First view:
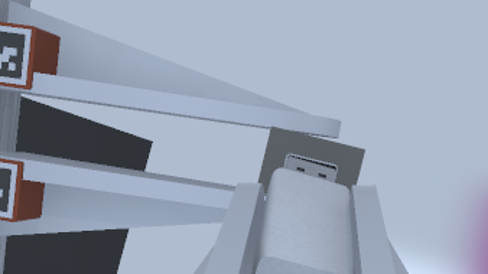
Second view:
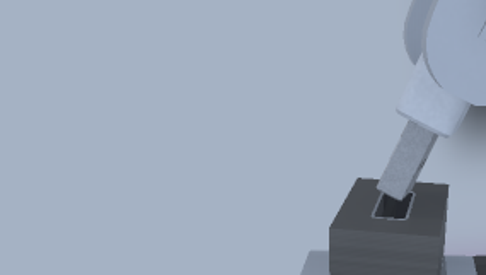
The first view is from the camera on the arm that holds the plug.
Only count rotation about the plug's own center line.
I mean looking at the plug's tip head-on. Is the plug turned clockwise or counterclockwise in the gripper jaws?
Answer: Counterclockwise
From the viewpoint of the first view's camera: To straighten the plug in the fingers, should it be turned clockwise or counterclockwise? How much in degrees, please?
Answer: Counterclockwise, 16°
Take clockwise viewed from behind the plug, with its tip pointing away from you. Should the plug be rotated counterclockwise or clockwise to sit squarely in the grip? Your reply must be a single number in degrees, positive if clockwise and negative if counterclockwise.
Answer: -16
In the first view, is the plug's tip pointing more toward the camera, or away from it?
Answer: Away
